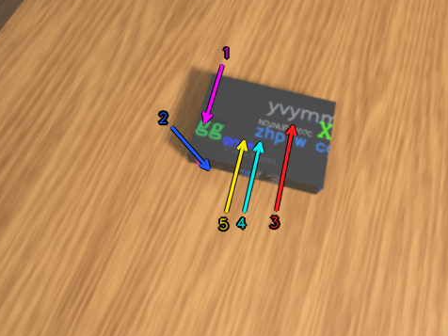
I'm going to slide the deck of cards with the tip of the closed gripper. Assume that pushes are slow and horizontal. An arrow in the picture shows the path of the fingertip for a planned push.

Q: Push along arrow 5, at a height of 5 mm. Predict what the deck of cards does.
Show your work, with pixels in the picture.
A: The push goes from [226, 211] to [244, 141].
In the picture, it goes mostly up.
The center of mass is at [262, 132].
The push's line passes left of the center of mass.
Pushing up, left of the center of mass, turns it clockwise.
Answer: It slides, and turns clockwise by about 10° (seen from above).
